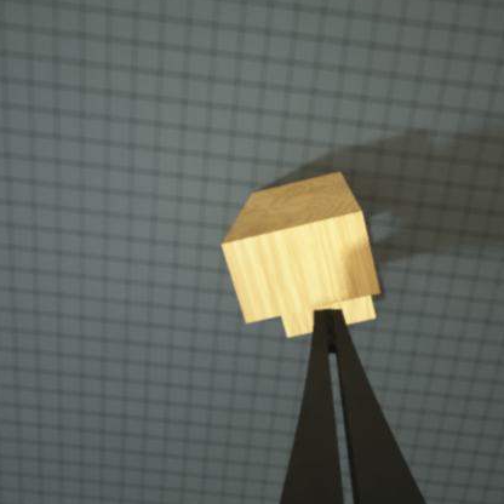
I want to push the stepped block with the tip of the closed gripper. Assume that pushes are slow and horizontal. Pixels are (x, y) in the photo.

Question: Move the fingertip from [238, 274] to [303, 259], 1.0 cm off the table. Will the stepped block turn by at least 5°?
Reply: Yes.
